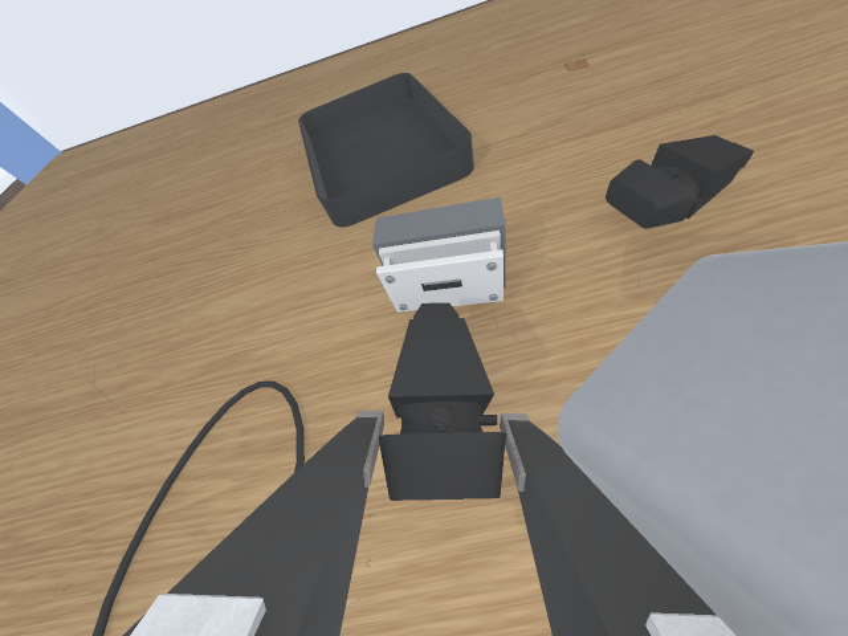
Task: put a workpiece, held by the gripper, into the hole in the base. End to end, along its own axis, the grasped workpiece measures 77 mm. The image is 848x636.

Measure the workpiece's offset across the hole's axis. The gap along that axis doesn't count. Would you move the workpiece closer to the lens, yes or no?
No
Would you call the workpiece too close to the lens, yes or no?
Yes
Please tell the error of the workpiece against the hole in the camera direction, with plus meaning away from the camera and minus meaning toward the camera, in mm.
-8.4 mm
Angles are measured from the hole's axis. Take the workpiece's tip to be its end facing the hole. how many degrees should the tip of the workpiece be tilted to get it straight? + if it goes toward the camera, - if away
-2°
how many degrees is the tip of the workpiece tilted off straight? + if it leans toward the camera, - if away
+2°
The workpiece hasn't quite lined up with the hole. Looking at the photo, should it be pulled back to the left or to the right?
It should be pulled back to the right.
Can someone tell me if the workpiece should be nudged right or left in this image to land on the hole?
It should be nudged right.
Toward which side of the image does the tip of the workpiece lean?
Left
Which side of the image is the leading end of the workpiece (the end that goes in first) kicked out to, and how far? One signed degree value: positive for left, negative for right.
2°
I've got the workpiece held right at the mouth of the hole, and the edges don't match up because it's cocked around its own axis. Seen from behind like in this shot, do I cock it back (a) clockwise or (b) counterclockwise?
b
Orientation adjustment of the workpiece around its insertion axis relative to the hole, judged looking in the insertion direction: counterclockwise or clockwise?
counterclockwise
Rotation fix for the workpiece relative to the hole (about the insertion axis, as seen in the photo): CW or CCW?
CCW
